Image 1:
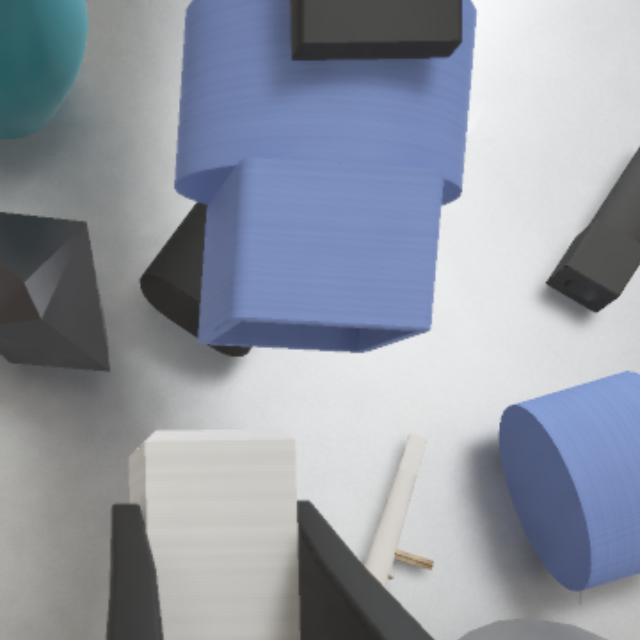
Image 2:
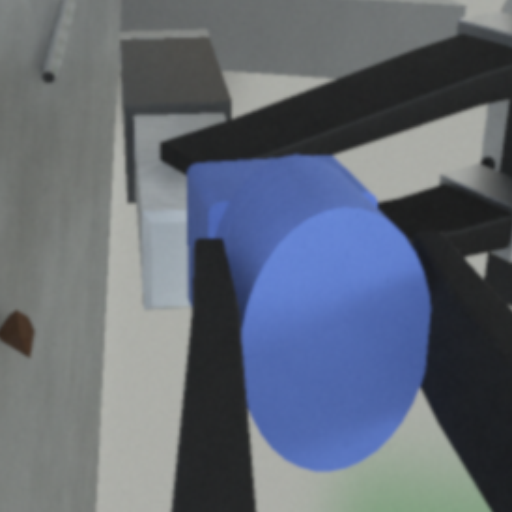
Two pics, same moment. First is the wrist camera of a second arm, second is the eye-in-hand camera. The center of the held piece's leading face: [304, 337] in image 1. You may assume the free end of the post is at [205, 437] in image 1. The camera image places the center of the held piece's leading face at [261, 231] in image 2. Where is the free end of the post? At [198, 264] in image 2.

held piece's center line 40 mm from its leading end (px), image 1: [323, 88]
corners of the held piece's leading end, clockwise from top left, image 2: [186, 163], [338, 154], [332, 295], [187, 306]
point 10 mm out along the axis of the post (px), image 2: [202, 285]
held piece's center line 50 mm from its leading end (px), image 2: [334, 343]
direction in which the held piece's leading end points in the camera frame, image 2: [-0.12, -0.36, 0.92]
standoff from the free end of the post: 14.8 mm
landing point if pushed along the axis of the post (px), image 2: [252, 202]
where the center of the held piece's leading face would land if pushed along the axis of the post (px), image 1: [306, 427]
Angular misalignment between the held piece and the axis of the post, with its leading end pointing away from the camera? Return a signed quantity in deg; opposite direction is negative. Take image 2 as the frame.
3
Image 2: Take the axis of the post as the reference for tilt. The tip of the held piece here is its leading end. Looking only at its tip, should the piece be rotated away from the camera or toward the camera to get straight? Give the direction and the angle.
Toward the camera, 3°
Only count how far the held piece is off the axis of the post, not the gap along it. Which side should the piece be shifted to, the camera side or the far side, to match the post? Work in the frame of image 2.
The far side, 11.4 mm.
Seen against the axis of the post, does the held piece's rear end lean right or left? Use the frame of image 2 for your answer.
right
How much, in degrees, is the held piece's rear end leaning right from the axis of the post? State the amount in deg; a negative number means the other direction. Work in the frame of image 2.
6
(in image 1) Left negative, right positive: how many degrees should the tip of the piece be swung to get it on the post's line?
5°
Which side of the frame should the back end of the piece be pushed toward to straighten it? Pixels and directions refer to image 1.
Left
